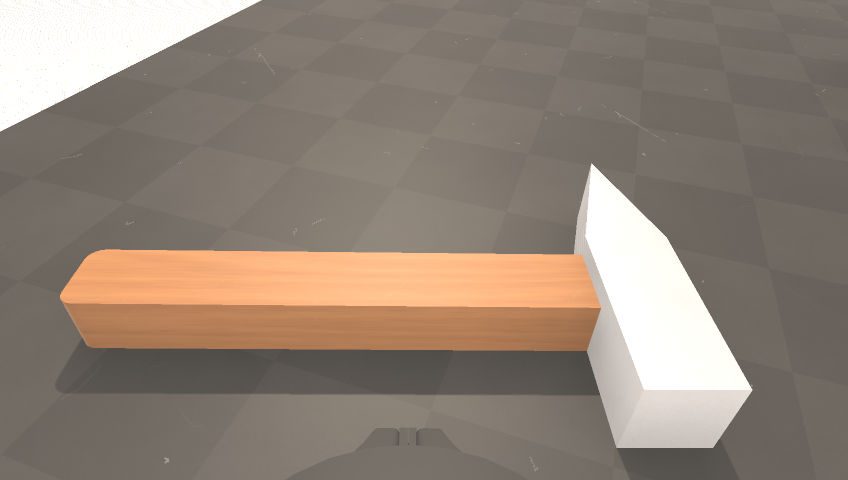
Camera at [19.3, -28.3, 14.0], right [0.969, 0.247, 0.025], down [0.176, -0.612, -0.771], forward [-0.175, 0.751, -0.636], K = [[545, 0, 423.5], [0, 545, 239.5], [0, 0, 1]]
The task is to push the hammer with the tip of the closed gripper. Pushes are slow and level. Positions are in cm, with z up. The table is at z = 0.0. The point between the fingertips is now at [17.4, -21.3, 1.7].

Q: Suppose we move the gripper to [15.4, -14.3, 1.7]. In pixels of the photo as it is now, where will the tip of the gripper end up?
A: [405, 246]

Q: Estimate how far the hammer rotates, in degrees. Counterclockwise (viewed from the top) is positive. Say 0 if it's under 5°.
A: -25
